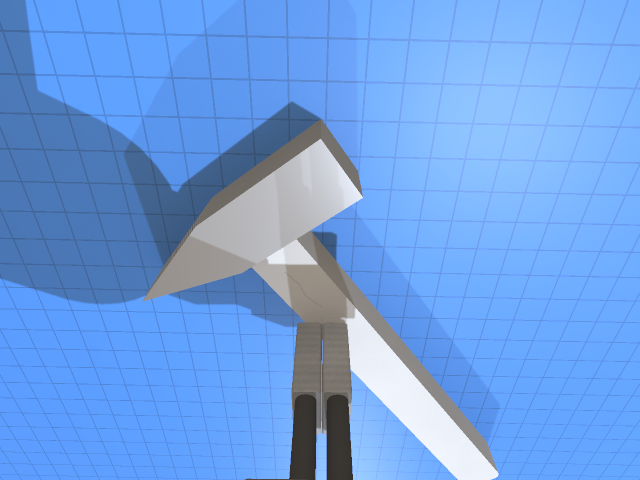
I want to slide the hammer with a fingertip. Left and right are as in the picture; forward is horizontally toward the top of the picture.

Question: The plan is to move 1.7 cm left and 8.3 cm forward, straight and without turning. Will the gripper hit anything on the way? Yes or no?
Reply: Yes
